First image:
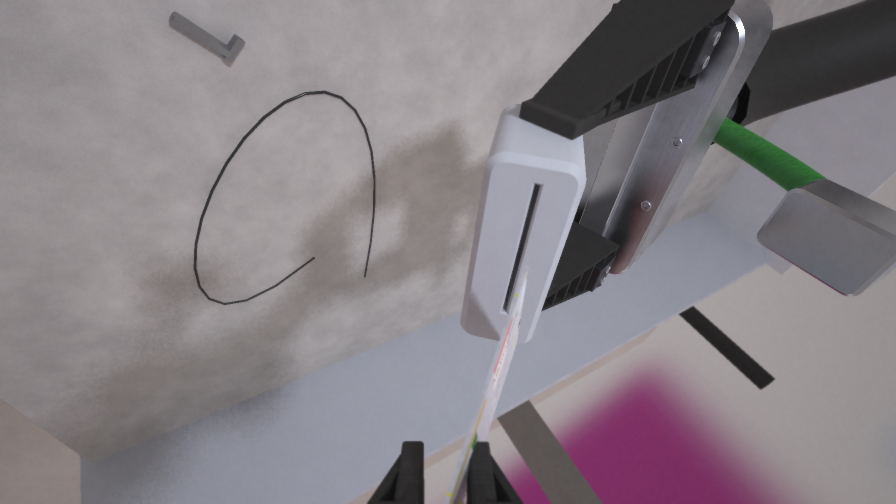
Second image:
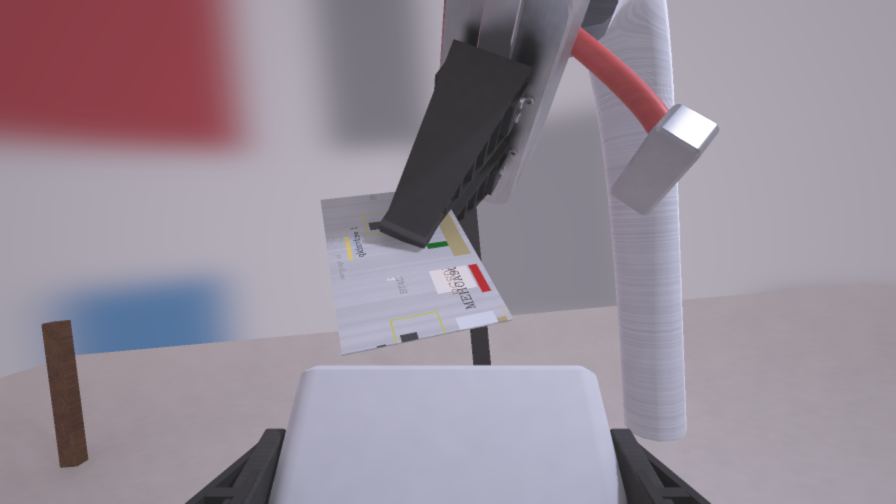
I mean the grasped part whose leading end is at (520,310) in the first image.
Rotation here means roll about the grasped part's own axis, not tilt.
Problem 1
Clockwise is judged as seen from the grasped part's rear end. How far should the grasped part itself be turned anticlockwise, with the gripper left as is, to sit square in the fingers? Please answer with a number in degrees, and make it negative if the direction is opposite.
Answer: -5.4
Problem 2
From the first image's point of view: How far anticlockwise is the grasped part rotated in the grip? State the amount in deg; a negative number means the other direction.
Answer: 5.4
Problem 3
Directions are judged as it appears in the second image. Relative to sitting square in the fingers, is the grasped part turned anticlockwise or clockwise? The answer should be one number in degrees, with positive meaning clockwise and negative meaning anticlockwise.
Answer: 5.4
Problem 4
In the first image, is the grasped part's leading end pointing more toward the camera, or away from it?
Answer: Away
